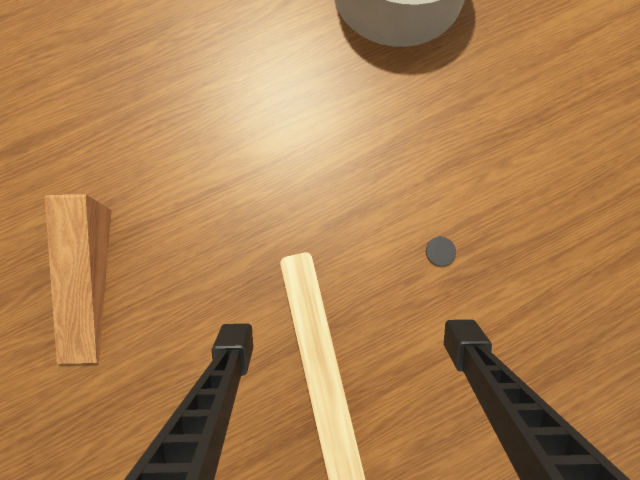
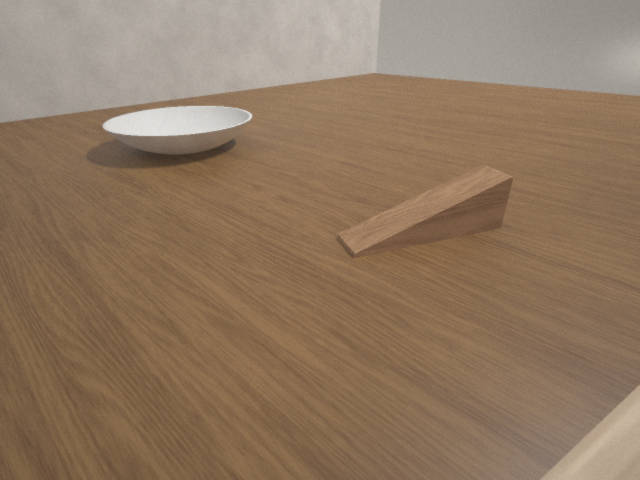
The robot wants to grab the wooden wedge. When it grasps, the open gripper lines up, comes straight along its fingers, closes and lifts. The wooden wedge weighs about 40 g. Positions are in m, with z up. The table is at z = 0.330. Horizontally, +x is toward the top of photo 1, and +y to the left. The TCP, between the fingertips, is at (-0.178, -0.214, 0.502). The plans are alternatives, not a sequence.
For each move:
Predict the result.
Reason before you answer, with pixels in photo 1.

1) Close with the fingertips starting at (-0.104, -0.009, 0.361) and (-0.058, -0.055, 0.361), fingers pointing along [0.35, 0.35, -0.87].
Open fingertips: (38, 226) and (111, 164)
Their height above the table: 0.031 m
Way in: clear.
The fingers overlap it by 0.010 m from their tips.
They meet a corner or a slope.
That's too steep for friction to hold.
Answer: It slips out of the fingers as they lift.

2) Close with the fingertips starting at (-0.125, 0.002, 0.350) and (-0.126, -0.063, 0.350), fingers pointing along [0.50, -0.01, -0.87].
Open fingertips: (27, 259) and (119, 261)
Their height above the table: 0.020 m
Way in: clear.
The fingers overlap it by 0.006 m from their tips.
Width at the pads: 0.027 m
Once gripped, the pads press on it head-on.
Weight: about 40 g
Center of mass: (79, 259)
The pads can hold that.
Answer: It's held firmly, and lifts cleanly.

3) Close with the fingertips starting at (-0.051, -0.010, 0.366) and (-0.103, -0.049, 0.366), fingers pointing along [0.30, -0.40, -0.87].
Open fingertips: (45, 152) and (92, 223)
Their height above the table: 0.036 m
Way in: clear.
The fingers overlap it by 0.004 m from their tips.
They meet a corner or a slope.
That's too steep for friction to hold.
Answer: It slips out of the fingers as they lift.
